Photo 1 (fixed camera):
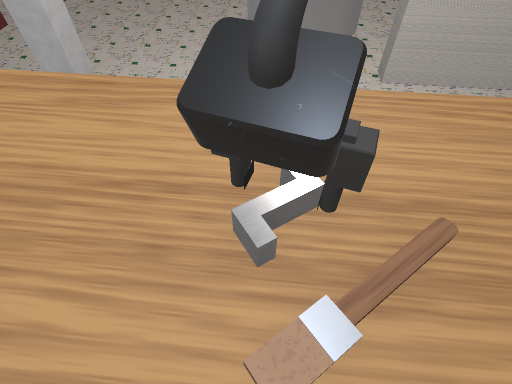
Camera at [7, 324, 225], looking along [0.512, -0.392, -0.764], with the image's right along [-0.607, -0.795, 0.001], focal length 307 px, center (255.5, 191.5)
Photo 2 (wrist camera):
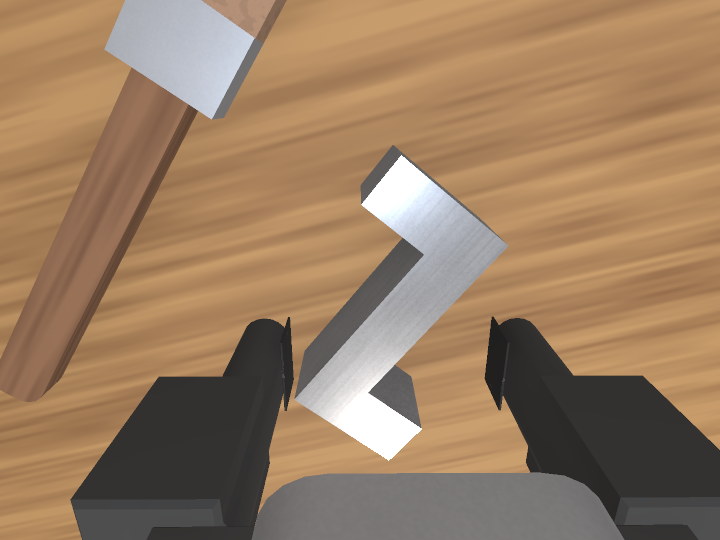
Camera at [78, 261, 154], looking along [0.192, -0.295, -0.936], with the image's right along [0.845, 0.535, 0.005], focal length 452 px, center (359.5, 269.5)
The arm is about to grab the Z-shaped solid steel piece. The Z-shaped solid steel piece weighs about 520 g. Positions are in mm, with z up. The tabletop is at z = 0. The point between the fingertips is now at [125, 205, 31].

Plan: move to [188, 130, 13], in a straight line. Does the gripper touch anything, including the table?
Yes.

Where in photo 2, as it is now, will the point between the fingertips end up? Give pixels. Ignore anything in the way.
[413, 525]
